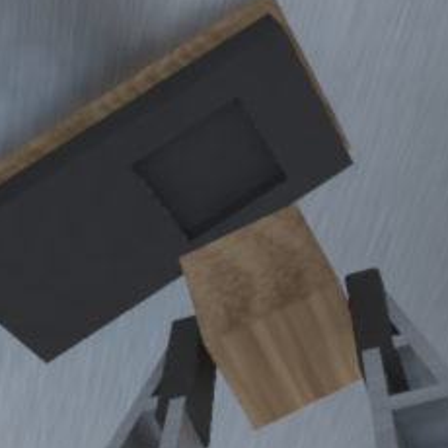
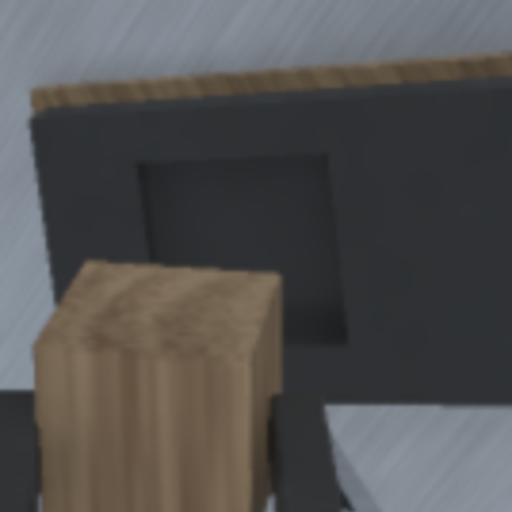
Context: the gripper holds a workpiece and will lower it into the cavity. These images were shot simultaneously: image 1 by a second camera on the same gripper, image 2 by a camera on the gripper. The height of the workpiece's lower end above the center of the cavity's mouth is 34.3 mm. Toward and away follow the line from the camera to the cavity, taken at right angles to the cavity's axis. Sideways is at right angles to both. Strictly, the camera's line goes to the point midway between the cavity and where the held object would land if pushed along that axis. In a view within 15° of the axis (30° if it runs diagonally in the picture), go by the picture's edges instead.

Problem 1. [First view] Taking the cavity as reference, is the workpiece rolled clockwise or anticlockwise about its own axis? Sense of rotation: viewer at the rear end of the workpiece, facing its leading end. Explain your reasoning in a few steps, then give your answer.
Across its leading end, its midline runs from (203, 299) to (314, 246)
Matched to the cavity, that would run from (206, 304) to (312, 241)
So it's rolled about 7° clockwise
Answer: clockwise
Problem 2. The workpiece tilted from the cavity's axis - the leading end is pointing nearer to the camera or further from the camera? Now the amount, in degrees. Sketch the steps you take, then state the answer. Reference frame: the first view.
Leading end at (259, 272)
20 mm back along its center line: (291, 349)
If it were straight, that would be at (302, 351)
The difference has a component of 7.2 px nearer to the camera
At about 3.93 px/mm, that's 7.2 / 3.93 = 1.8 mm
Its rear end leans asin(1.8 / 20) = 5° that way, so its leading end points further from the camera
Answer: 5° further
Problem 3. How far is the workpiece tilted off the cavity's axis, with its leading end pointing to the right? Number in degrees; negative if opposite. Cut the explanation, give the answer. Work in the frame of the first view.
4
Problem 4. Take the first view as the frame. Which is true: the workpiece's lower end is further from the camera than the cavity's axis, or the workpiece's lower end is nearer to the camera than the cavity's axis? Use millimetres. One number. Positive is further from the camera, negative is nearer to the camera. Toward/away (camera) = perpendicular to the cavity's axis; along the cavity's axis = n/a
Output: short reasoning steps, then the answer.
The first view: leading end at (259, 272), cavity at (212, 173)
The second view: leading end at (184, 355), cavity at (240, 253)
Let g be the gap along the axis, d the offset away from the first view's camera, and s the offset to the right in the first view
s ≈ -1.7 mm
In the first view it looks 19.9 mm out along the axis: 0.62 g + 0.79 d + 0.01 s = 19.9
In the second view it looks 13.3 mm out along the axis: 0.38 g - 0.73 d + 0.57 s = 13.3
Solving: g = 34.3 mm, d = -1.7 mm
Answer: -1.7
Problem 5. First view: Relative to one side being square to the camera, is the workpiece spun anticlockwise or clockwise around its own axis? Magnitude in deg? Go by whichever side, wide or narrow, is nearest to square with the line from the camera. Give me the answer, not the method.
3° anticlockwise
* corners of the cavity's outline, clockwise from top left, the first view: (129, 166), (237, 96), (288, 179), (189, 242)
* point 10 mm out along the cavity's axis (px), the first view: (227, 198)
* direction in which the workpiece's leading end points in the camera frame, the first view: [-0.27, -0.46, 0.84]
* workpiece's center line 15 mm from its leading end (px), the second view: (157, 418)
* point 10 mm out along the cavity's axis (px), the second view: (222, 276)
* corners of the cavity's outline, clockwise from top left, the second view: (136, 163), (327, 153), (348, 345), (160, 346)
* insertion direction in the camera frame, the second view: [0.36, -0.20, 0.91]
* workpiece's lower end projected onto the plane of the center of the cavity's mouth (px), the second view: (253, 264)
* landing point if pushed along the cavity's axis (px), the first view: (203, 172)
